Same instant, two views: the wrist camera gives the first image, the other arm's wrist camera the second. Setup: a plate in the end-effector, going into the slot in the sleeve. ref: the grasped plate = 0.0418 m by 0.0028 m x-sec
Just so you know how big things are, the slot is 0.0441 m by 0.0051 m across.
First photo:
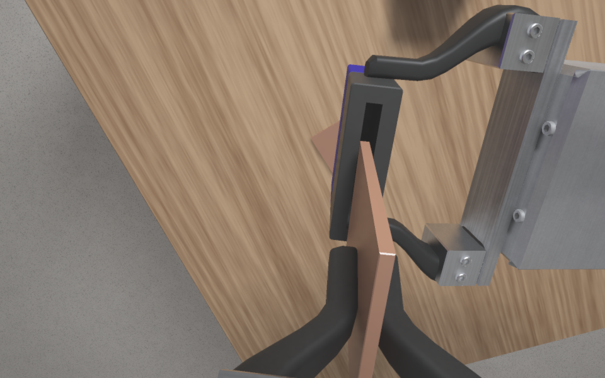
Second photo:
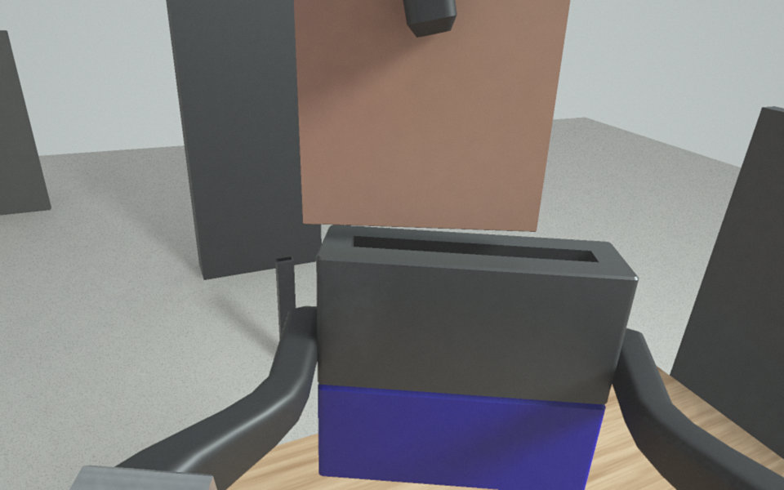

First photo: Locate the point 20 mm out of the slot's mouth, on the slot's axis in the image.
(367, 194)
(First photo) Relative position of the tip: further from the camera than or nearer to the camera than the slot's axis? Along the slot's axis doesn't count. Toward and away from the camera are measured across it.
Further
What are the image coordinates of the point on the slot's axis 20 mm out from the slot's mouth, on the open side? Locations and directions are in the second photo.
(485, 139)
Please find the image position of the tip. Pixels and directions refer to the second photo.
(419, 225)
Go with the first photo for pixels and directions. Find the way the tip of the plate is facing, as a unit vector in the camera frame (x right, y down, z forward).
[0.07, -0.40, 0.91]
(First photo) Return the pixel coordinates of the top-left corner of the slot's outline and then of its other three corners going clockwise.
(366, 102), (382, 104), (360, 230), (346, 228)
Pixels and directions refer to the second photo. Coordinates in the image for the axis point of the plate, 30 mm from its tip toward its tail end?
(428, 50)
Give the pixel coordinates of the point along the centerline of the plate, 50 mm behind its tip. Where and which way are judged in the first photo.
(366, 300)
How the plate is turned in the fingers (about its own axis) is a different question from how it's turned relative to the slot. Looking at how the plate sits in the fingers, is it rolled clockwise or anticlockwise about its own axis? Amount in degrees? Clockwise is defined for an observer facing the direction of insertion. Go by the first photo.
0°
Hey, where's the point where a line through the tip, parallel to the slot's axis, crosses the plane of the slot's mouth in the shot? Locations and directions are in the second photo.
(418, 243)
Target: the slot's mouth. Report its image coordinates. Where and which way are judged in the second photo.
(472, 248)
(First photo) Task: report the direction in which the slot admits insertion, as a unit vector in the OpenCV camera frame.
[0.08, -0.39, 0.92]
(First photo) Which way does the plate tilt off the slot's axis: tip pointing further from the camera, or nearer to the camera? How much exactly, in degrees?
Nearer, 1°
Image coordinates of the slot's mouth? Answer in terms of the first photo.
(363, 170)
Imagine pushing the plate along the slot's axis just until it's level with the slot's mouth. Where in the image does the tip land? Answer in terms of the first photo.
(355, 197)
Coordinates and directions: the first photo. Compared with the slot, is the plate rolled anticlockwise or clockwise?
Anticlockwise
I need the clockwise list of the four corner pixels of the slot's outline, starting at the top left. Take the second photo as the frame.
(353, 235), (591, 250), (599, 262), (350, 246)
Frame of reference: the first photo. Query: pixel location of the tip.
(356, 201)
